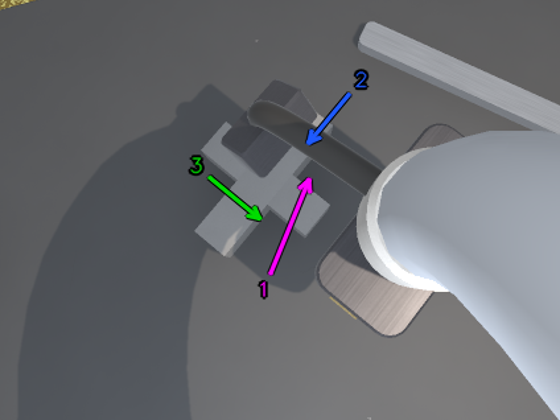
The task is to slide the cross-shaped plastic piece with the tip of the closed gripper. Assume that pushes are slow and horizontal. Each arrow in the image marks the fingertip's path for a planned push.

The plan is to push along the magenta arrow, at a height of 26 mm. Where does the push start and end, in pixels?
From (270, 273) to (309, 179)

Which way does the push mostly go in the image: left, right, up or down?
up

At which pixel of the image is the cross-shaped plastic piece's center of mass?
(266, 181)

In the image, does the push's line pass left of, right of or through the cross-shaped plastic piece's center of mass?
Right of it

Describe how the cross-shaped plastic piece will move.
It slides, and turns counterclockwise by about 35° (seen from above).
